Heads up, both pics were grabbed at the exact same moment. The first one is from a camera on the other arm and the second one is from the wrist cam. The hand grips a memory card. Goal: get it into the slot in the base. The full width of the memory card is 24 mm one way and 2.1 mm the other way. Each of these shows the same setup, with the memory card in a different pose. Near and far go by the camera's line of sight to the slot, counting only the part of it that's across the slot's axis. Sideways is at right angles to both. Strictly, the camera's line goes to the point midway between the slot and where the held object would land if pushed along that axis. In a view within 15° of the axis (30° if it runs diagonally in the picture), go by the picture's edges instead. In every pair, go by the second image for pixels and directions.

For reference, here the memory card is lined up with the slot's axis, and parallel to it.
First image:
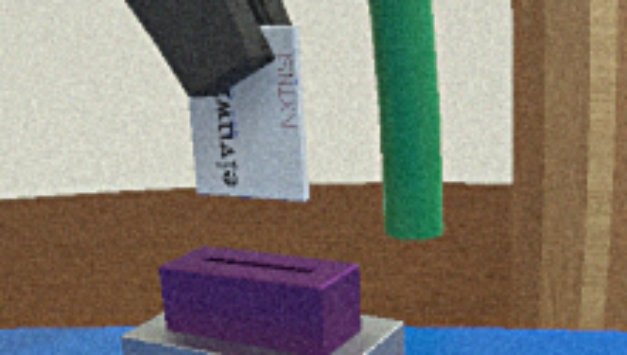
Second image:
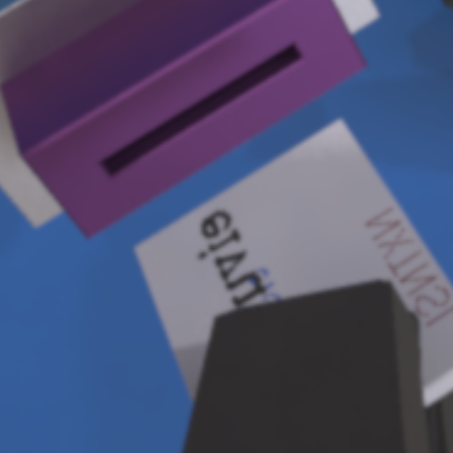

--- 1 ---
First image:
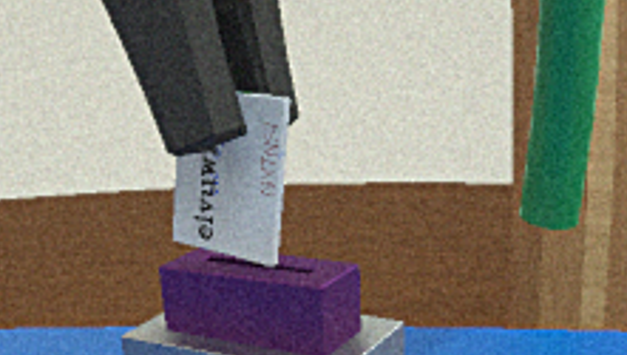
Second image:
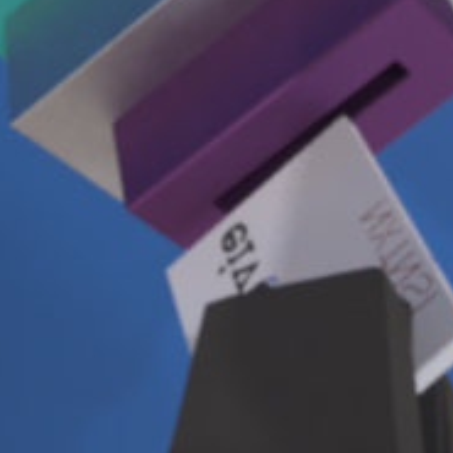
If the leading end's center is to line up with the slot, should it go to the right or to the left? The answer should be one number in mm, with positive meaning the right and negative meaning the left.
+6.5

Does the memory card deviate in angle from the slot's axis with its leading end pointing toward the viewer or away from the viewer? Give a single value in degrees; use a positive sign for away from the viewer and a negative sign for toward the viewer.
+6

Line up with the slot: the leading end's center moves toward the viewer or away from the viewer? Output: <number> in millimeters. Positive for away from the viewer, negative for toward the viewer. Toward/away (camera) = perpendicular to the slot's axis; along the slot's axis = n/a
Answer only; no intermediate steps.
-3.5

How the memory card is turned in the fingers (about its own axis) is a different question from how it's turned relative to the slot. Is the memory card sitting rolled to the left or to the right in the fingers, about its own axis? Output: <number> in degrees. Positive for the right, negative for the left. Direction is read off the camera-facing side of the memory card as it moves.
-14

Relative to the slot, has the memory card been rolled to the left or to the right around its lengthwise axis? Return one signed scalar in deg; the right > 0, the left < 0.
+1
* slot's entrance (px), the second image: (309, 140)
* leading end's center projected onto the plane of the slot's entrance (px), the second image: (256, 185)

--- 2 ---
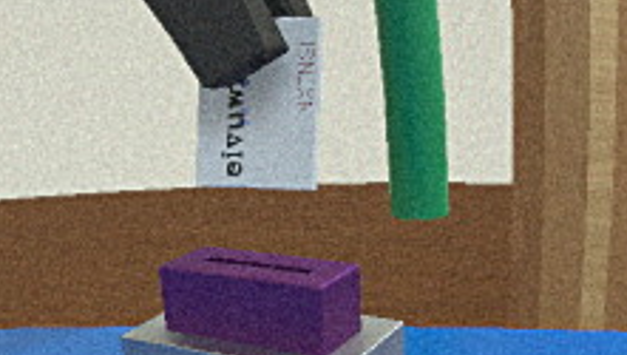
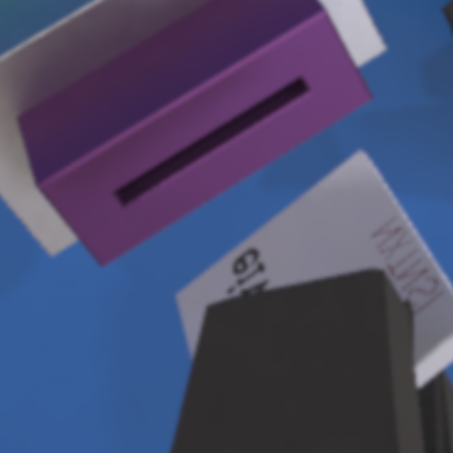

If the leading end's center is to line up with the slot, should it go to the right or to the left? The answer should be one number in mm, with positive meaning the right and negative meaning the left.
-1.7

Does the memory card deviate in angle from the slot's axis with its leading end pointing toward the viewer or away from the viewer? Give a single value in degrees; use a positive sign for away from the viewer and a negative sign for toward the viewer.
+13

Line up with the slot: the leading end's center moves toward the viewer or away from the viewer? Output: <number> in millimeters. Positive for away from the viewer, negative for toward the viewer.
-1.0

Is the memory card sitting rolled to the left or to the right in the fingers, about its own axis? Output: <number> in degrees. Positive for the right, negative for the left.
-8

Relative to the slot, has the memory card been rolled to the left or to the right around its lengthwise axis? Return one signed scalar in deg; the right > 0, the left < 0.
-8
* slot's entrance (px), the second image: (213, 142)
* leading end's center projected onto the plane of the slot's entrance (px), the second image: (229, 141)

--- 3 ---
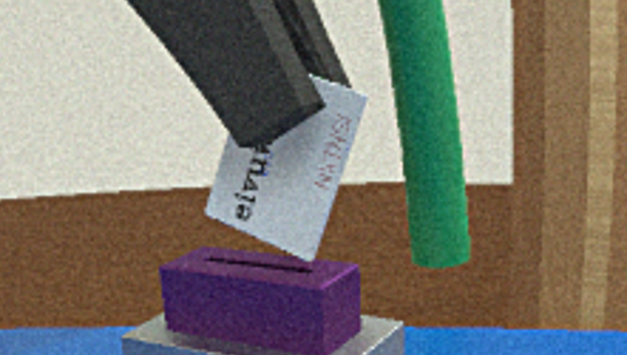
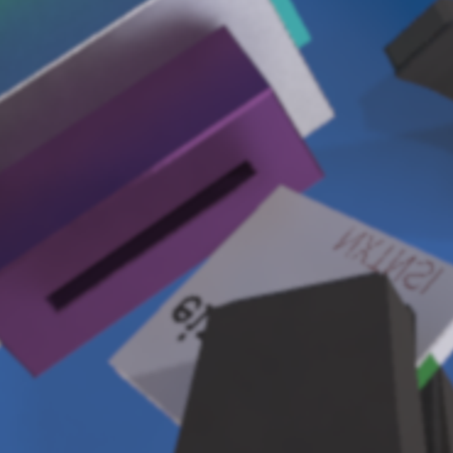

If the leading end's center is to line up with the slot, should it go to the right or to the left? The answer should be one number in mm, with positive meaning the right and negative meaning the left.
-2.5

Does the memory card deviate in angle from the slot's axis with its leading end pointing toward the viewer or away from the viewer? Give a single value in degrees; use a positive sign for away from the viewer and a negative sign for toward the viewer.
+14

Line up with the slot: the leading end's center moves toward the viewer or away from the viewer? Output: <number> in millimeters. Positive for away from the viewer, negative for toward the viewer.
-2.1

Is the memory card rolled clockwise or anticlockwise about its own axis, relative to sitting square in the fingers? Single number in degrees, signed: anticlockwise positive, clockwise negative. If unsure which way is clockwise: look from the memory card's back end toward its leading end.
-2

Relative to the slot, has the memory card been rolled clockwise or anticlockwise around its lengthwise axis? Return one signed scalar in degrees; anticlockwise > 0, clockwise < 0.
0
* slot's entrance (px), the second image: (153, 236)
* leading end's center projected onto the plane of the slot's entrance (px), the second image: (181, 237)

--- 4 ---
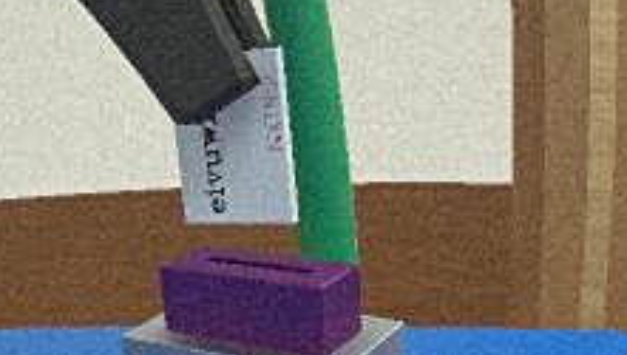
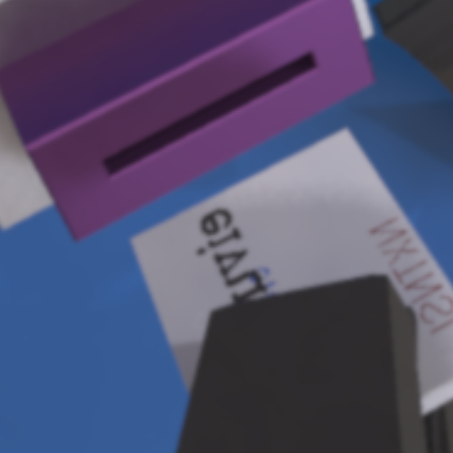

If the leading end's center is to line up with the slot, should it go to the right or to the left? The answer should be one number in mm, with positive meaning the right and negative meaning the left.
+1.5

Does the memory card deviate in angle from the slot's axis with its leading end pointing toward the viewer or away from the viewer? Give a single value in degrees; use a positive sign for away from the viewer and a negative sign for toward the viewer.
+3

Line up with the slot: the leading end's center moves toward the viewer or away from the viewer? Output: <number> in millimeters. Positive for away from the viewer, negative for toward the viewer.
-2.4

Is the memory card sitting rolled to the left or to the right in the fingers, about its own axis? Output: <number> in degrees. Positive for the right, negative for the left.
+7

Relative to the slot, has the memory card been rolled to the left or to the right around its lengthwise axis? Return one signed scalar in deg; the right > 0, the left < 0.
-2
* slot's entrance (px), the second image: (213, 114)
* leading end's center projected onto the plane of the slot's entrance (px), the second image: (210, 136)

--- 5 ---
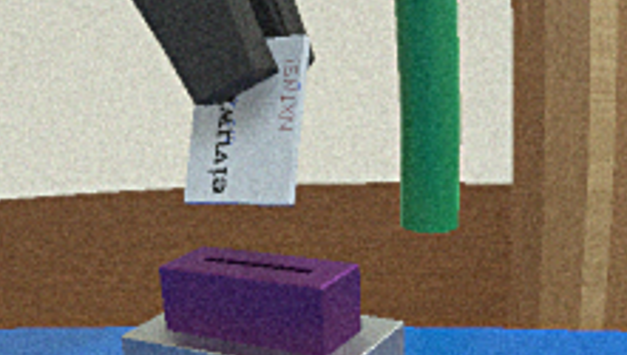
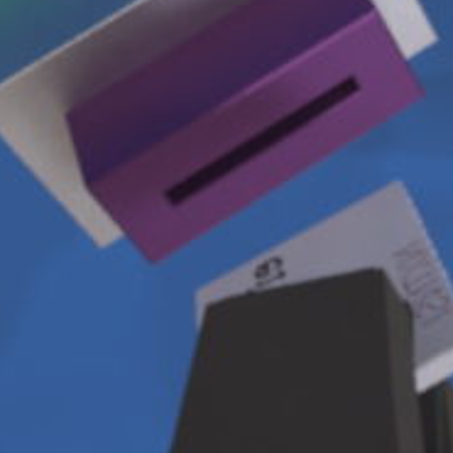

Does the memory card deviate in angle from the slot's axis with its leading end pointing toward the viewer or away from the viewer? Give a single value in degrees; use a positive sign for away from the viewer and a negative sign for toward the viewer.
+21

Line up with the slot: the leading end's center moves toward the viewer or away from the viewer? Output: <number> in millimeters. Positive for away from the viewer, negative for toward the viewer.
-3.4

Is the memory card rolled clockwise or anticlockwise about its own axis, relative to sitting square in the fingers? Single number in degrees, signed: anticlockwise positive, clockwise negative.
+1

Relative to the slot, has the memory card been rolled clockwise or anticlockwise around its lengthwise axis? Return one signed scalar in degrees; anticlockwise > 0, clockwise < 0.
-2
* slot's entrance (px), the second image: (263, 142)
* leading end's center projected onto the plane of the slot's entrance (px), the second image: (265, 165)
